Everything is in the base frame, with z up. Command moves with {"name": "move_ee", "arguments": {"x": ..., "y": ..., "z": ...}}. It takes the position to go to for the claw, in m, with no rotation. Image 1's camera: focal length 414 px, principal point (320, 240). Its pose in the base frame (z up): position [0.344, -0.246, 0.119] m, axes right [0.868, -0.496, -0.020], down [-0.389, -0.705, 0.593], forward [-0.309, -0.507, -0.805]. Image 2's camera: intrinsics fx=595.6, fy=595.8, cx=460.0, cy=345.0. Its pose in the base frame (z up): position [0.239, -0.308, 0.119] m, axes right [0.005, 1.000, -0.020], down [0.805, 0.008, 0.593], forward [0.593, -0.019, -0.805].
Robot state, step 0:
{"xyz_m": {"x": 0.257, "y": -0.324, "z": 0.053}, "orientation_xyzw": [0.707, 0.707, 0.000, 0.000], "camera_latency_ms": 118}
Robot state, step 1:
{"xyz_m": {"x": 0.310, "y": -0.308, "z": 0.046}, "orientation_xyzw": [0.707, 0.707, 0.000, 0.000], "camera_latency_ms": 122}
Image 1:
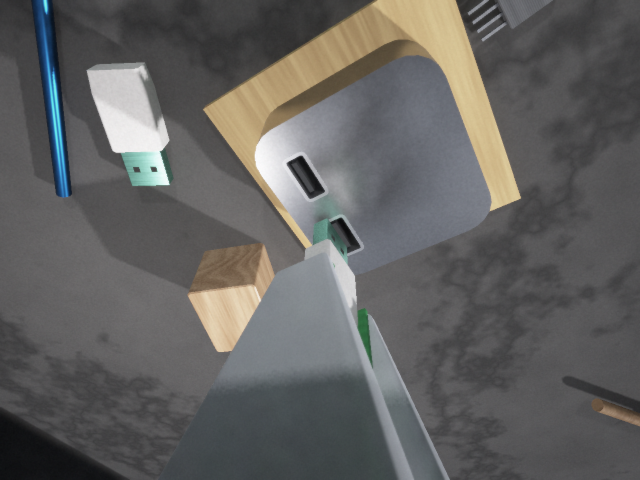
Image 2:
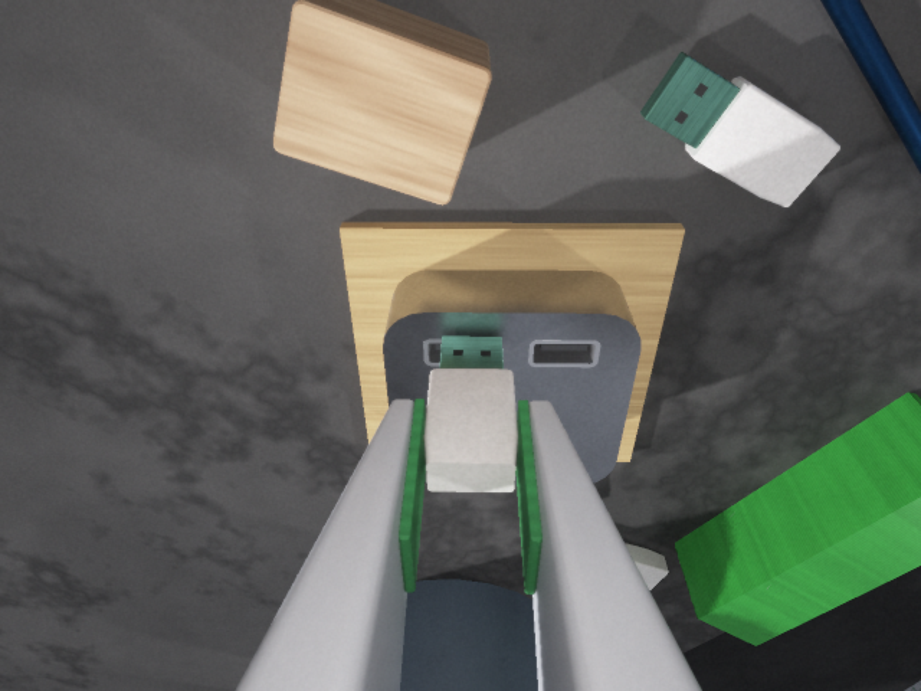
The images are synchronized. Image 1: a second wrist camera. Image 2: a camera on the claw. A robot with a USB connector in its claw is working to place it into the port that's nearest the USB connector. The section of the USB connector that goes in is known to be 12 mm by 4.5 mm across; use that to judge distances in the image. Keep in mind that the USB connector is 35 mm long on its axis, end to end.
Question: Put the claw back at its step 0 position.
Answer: {"name": "move_ee", "arguments": {"x": 0.257, "y": -0.324, "z": 0.053}}

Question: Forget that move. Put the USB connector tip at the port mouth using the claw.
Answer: {"name": "move_ee", "arguments": {"x": 0.313, "y": -0.311, "z": 0.045}}
